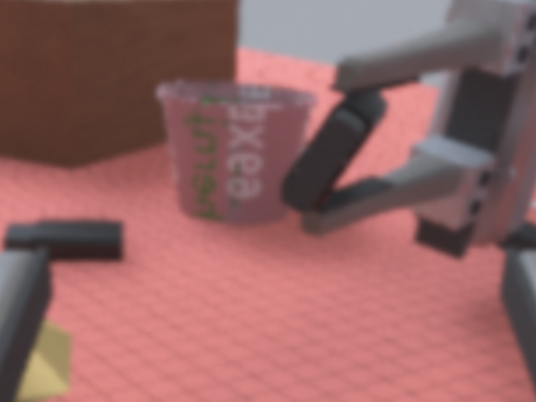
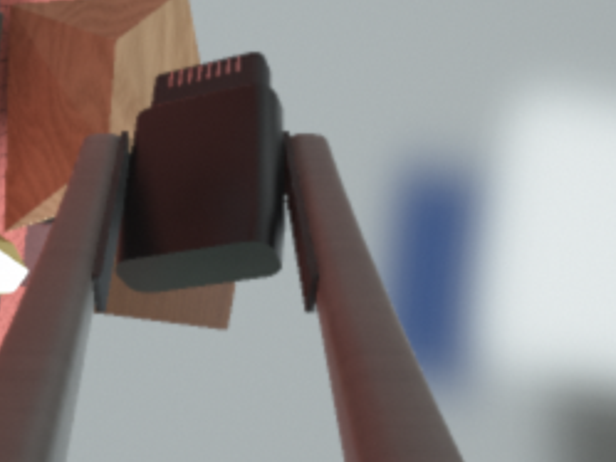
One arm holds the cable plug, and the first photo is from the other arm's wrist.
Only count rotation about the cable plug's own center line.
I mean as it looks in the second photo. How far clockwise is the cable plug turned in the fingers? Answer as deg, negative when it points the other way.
-21
